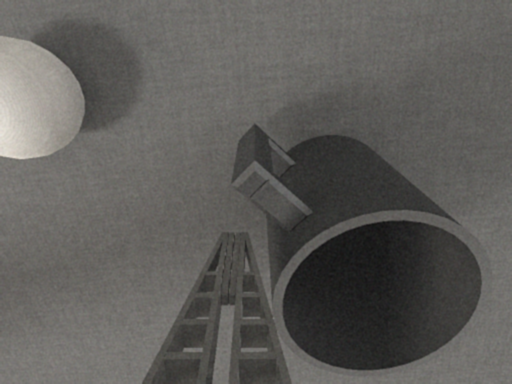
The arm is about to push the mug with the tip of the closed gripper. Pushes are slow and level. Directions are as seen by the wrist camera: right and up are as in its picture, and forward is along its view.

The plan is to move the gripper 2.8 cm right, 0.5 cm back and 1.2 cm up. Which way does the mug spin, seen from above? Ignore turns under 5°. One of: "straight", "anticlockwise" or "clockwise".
clockwise

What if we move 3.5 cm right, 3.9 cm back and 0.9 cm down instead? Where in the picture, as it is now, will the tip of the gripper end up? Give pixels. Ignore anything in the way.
(356, 291)

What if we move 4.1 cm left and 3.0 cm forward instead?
(156, 228)

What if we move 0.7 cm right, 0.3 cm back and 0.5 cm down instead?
(252, 252)

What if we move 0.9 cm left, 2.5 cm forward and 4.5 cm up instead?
(219, 135)
